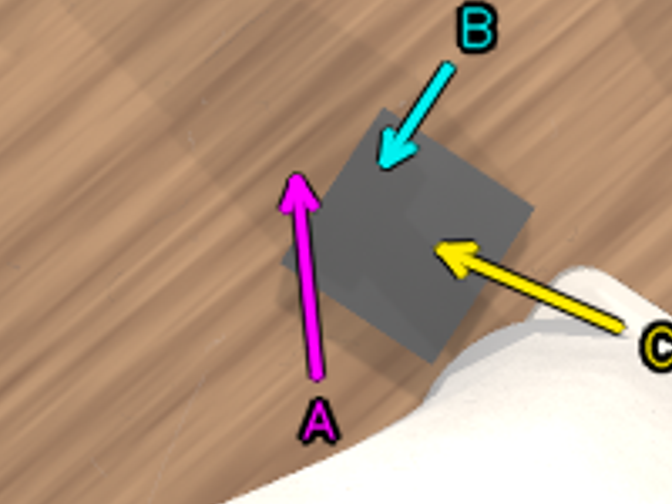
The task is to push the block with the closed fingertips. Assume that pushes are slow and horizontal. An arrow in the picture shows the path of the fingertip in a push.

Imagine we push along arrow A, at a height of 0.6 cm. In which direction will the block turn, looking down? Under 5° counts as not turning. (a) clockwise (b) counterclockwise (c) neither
a
